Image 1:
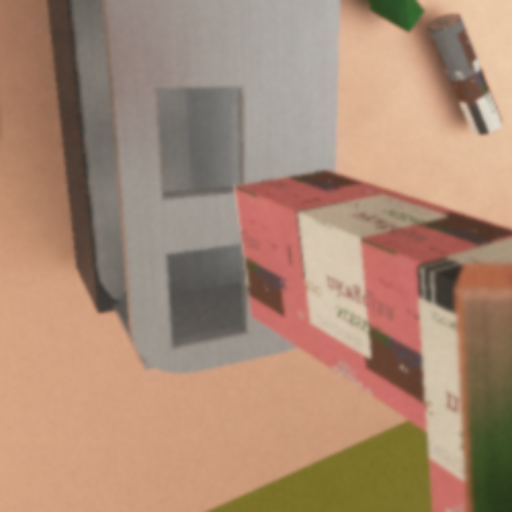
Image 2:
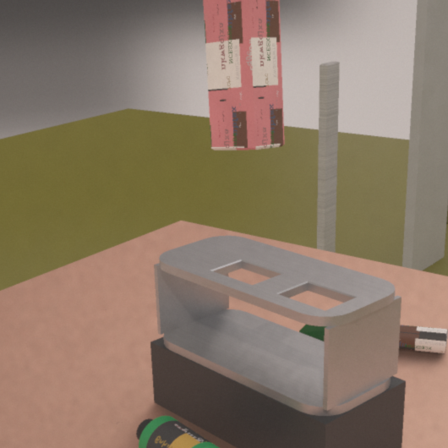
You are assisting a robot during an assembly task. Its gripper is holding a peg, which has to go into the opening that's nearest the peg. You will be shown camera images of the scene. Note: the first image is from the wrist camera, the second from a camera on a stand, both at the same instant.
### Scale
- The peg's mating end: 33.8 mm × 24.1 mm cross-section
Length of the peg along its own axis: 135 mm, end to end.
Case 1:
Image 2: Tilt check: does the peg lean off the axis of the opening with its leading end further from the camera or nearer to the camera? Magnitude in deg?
9 degrees nearer
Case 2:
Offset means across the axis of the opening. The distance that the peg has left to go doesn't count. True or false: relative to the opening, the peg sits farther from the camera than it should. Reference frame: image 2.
False
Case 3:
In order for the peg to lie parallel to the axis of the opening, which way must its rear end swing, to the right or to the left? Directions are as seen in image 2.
Right
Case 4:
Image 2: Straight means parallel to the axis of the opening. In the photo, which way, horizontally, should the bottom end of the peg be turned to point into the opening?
Left
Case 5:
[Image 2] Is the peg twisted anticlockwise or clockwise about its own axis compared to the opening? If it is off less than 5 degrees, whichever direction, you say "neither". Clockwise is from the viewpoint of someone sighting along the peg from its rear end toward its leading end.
neither
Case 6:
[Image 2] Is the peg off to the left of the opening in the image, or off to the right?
It's off to the right.
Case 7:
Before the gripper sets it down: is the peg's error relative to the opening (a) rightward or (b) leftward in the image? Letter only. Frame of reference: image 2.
a
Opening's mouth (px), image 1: [203, 143]
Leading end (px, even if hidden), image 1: [287, 240]
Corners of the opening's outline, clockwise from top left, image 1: [157, 90], [242, 88], [244, 190], [164, 197]
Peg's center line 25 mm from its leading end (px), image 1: [337, 264]
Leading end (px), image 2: [247, 148]
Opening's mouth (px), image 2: [246, 271]
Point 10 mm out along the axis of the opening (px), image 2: [246, 256]
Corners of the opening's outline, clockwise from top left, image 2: [211, 270], [241, 259], [282, 273], [252, 284]
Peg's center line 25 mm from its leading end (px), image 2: [245, 102]
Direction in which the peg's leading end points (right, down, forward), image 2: [0.06, 0.97, 0.23]
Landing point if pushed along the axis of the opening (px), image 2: [249, 273]
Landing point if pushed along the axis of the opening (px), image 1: [199, 155]
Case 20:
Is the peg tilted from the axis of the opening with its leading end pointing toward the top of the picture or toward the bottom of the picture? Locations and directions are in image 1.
Down
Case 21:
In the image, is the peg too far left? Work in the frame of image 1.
Yes
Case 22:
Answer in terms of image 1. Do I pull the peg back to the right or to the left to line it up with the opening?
right
